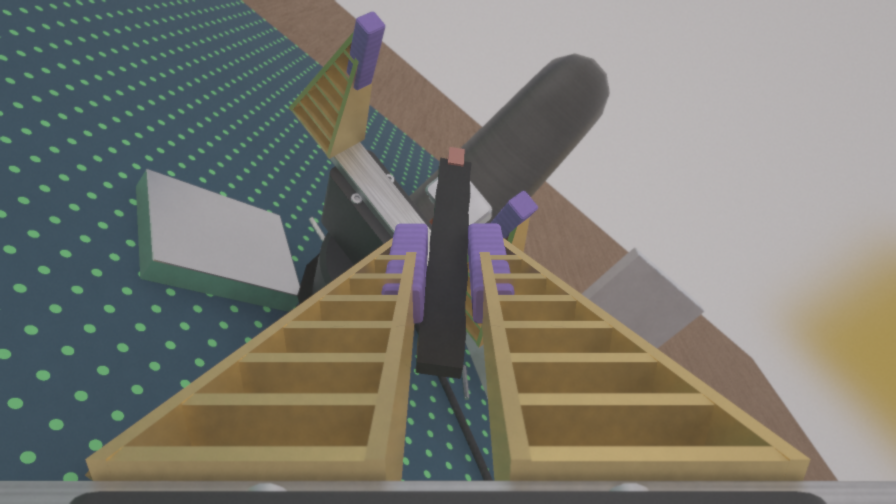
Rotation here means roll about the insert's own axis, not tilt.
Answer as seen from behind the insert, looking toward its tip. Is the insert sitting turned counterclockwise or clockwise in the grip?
clockwise
